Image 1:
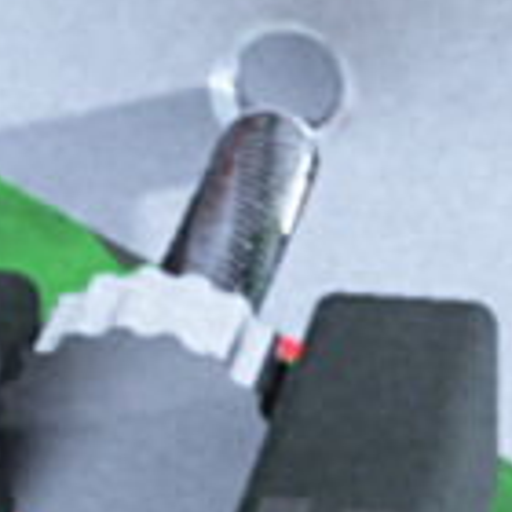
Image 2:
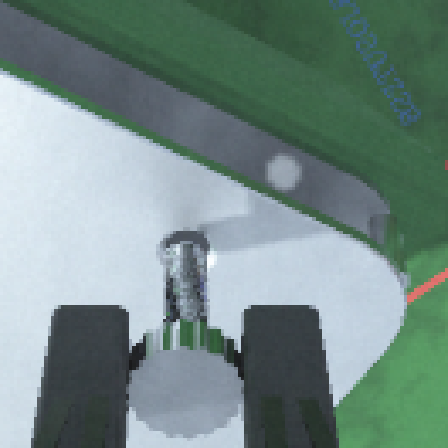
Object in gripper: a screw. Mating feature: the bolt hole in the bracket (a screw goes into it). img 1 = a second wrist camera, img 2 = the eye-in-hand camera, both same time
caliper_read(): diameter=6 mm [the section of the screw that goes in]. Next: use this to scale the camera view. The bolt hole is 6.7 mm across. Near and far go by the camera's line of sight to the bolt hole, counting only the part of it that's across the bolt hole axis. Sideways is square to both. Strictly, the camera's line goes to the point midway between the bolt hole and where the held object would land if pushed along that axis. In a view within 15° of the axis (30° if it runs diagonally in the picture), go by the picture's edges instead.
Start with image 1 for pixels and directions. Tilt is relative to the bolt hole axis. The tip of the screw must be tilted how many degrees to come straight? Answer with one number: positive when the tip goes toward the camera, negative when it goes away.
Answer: -5.2°
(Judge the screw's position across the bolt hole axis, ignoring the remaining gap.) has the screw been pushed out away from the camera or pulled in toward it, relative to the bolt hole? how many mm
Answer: pushed out away from the camera, 1.9 mm
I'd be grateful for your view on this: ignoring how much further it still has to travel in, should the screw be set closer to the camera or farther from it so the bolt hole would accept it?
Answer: closer
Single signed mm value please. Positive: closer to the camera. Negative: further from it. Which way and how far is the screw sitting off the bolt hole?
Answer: -1.9
